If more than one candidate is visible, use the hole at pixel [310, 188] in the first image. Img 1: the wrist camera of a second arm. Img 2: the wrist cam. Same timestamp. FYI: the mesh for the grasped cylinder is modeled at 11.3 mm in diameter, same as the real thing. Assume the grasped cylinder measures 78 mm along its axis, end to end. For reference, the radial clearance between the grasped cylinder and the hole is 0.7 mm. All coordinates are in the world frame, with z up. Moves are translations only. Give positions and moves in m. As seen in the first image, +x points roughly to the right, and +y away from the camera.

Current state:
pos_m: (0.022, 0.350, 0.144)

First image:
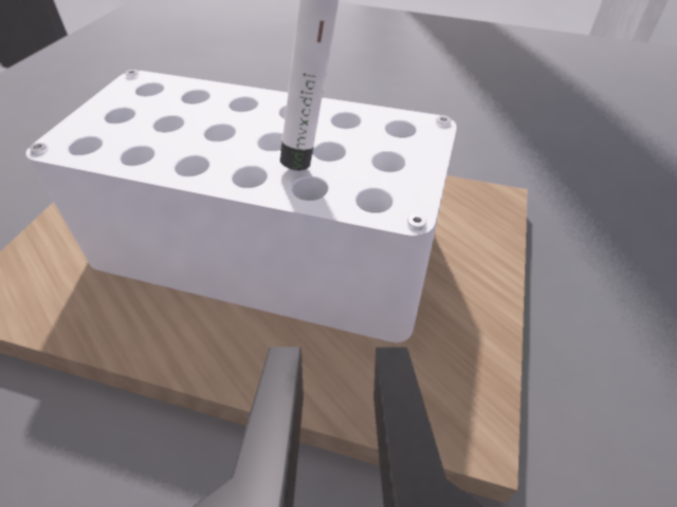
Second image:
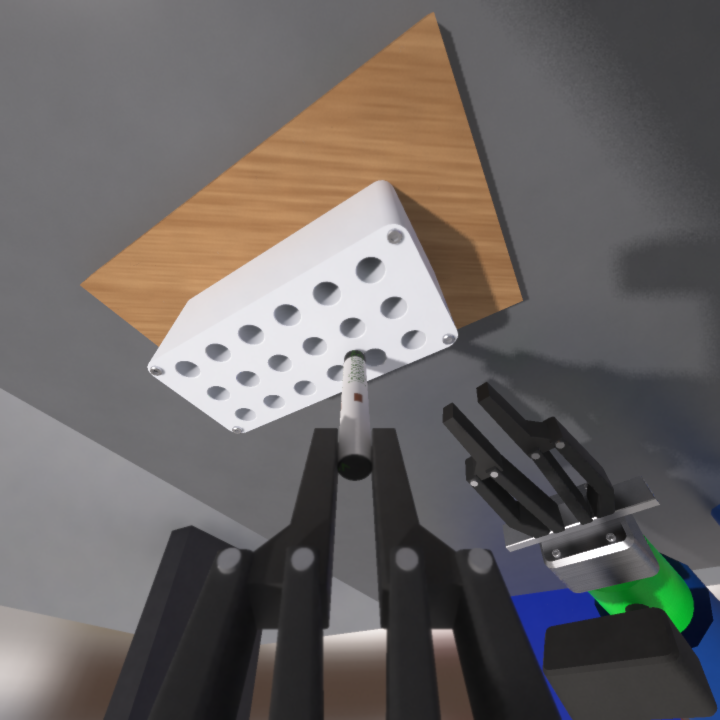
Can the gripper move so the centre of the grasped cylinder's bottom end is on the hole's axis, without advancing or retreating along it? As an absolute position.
(0.026, 0.340, 0.144)

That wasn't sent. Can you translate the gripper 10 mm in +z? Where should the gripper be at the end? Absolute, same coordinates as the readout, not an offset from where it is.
(0.022, 0.350, 0.154)
